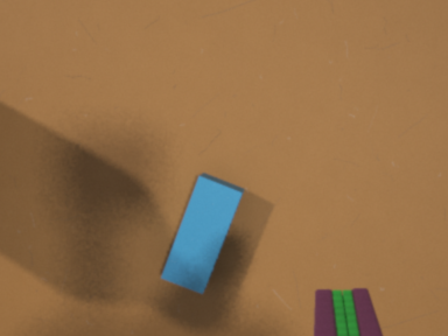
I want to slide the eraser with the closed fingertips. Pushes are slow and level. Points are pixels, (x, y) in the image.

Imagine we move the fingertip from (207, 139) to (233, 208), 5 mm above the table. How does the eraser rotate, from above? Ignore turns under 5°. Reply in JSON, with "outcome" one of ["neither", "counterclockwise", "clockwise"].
{"outcome": "clockwise"}
